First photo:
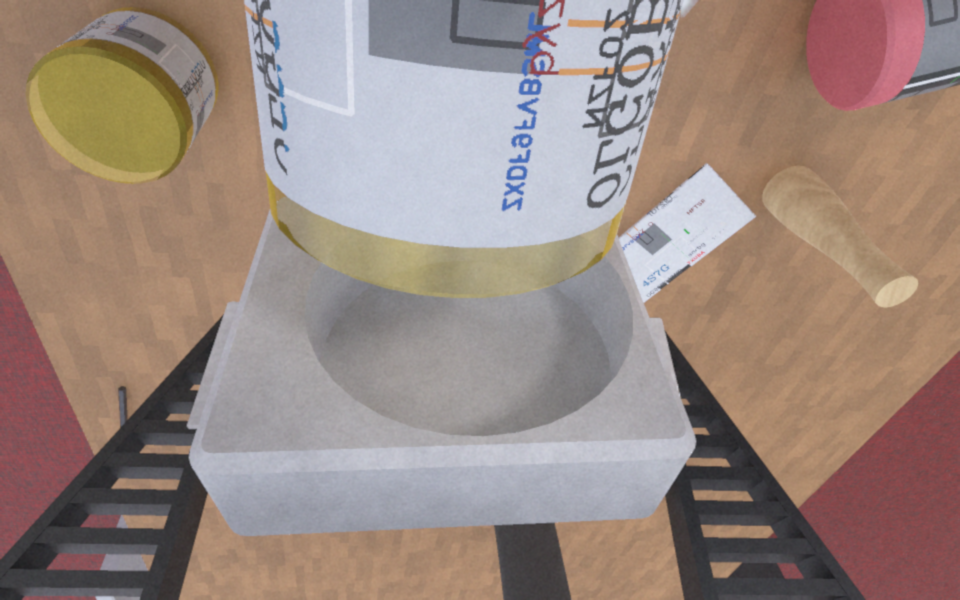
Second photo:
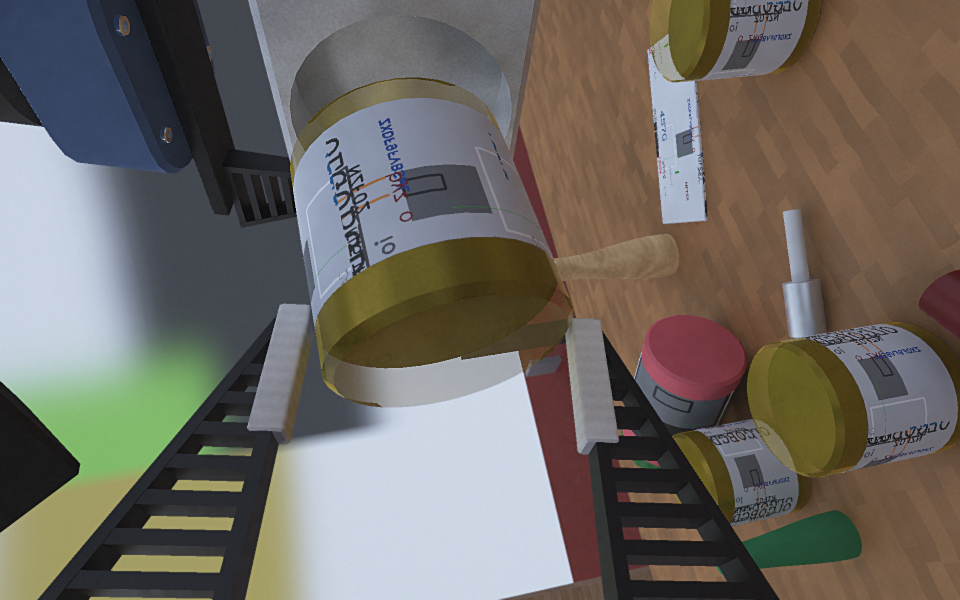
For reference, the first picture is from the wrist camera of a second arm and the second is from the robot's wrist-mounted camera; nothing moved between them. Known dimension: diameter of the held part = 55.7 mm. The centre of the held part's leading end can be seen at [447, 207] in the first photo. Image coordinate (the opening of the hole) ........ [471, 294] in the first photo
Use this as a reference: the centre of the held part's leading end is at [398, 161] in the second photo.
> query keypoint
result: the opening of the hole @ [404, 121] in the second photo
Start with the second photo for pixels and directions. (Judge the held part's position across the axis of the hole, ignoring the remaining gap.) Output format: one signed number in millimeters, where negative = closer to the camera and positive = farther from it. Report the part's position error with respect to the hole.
-5.2

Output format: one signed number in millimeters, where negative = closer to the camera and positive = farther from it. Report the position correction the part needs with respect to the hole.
5.2

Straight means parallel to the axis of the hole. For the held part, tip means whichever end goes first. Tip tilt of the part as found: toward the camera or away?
As found, the tip is tilted 4° toward the camera.

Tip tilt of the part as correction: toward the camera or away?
As correction, the tip should be tilted 4° away from the camera.

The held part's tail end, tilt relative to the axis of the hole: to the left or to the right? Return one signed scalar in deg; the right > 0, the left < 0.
9

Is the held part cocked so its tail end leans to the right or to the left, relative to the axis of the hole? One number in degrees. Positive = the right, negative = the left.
9
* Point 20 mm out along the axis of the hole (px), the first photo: [476, 212]
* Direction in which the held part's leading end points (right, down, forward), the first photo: [-0.11, 0.81, 0.58]
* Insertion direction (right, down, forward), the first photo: [-0.06, 0.71, 0.71]
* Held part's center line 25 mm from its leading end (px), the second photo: [420, 235]
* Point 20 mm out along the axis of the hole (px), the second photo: [407, 168]
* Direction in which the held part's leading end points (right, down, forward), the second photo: [-0.27, -0.84, 0.46]
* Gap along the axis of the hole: 22.7 mm
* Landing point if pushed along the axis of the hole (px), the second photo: [395, 106]
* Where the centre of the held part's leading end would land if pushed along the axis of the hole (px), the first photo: [445, 303]

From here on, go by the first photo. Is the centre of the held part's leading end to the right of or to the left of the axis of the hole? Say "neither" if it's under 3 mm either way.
Left

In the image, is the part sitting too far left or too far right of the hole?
Left
